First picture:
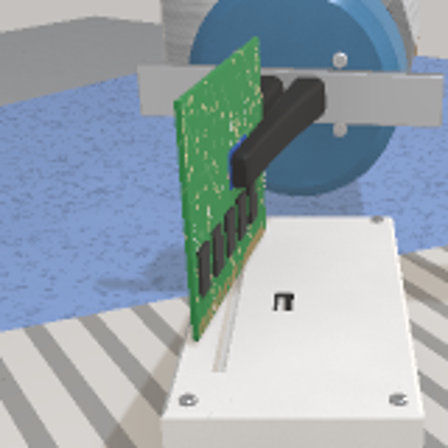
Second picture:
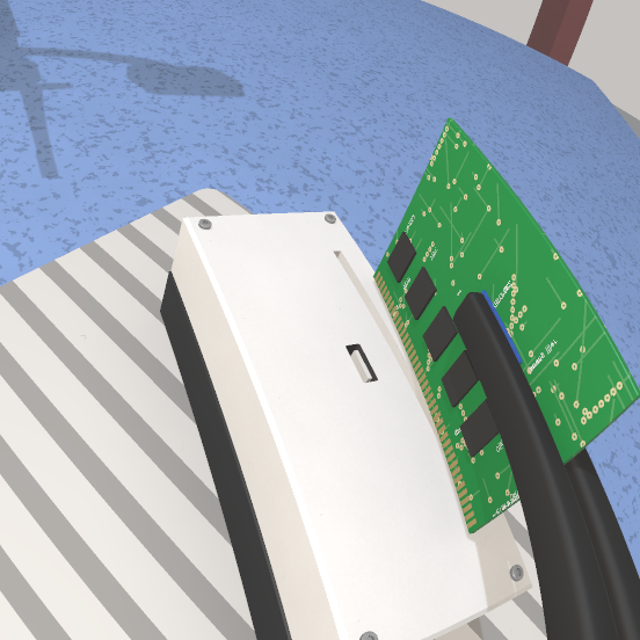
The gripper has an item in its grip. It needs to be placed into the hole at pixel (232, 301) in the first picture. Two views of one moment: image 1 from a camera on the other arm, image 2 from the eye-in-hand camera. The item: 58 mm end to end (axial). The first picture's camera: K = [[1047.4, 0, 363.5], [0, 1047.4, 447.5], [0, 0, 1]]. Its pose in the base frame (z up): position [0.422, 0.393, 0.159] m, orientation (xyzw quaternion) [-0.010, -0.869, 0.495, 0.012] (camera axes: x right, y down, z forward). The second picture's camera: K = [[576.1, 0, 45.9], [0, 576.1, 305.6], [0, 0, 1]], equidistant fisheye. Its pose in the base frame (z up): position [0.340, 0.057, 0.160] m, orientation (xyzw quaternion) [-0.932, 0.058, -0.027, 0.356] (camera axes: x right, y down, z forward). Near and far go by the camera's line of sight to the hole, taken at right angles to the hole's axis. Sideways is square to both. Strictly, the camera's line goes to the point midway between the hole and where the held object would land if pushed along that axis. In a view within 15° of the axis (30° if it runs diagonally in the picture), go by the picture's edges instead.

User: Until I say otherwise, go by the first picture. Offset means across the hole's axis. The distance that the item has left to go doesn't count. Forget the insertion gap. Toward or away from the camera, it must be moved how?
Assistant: Toward the camera
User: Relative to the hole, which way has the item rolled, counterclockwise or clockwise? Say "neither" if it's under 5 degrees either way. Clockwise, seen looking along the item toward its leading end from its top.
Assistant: clockwise
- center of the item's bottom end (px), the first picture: (233, 279)
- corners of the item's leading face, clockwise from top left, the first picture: (259, 232), (264, 232), (200, 338), (194, 337)
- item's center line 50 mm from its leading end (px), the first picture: (223, 96)
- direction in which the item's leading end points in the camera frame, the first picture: [-0.01, 0.86, 0.51]
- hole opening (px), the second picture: (399, 356)
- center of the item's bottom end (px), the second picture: (423, 389)
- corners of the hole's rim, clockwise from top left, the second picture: (333, 252), (341, 251), (468, 487), (460, 490)
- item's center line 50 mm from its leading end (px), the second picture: (521, 253)
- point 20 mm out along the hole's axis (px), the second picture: (431, 308)
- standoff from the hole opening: 1.6 mm
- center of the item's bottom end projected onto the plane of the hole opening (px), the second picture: (420, 392)
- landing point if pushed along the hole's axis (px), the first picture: (234, 284)
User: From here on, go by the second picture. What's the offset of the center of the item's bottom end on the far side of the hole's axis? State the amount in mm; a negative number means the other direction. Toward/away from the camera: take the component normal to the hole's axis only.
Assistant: -5.8
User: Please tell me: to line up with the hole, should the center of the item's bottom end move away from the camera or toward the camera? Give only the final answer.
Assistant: away
